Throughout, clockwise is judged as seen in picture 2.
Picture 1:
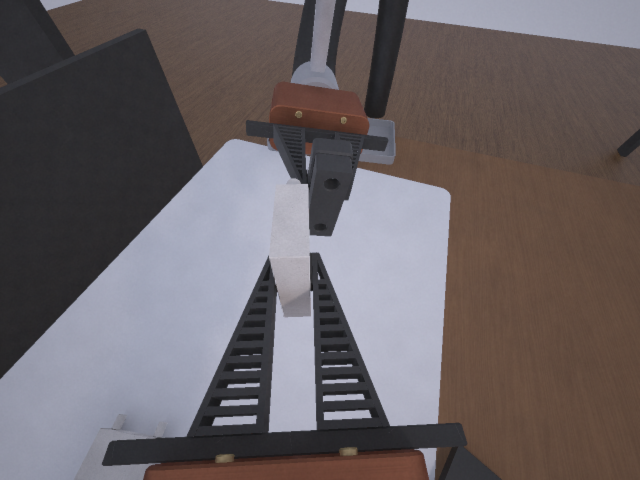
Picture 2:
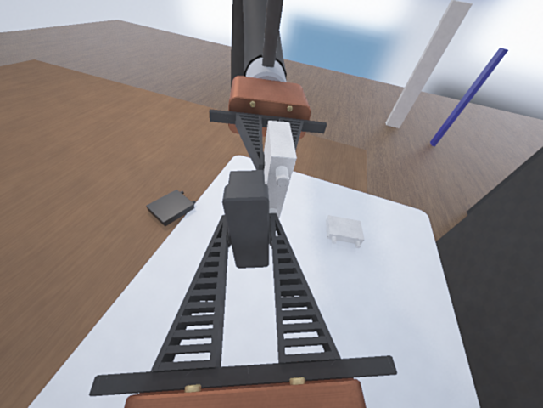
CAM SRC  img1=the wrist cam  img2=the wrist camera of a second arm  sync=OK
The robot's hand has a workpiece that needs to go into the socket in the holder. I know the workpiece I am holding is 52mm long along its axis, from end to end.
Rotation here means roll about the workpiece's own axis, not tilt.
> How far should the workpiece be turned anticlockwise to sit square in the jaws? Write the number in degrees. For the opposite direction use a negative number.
0
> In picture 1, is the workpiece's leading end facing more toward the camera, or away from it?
away
